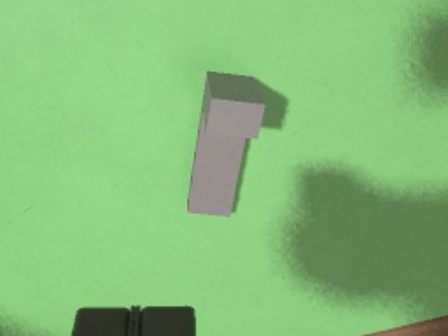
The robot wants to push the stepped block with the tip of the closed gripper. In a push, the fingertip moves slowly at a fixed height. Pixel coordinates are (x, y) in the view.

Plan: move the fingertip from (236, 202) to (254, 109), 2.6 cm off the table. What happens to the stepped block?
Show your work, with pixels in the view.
In the view, it goes mostly up.
The center of mass is at (223, 132). Projected to the push's height, it's at (225, 142).
The push's line passes right of the center of mass.
Pushing up, right of the center of mass, turns it counterclockwise.
Answer: It slides, and turns counterclockwise by about 10° (seen from above).
